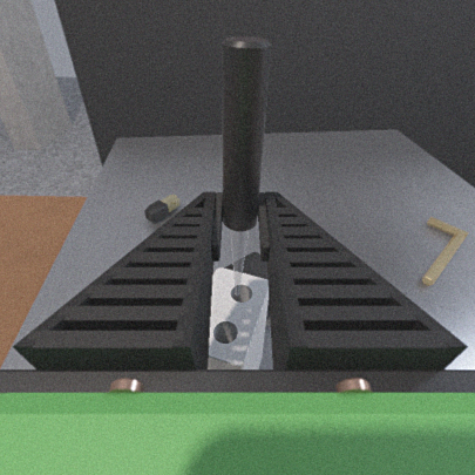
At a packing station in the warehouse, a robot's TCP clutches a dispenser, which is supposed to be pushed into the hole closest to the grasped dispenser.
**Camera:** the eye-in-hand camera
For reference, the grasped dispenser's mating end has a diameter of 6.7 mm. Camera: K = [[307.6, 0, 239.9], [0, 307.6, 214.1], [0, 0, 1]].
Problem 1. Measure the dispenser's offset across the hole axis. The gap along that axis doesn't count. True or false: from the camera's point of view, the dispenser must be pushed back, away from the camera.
True
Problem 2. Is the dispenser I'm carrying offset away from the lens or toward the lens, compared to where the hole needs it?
It's offset toward the lens.
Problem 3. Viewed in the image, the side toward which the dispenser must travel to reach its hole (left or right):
Right
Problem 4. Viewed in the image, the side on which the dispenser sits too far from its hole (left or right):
Left
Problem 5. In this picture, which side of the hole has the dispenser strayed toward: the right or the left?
It has strayed toward the left.
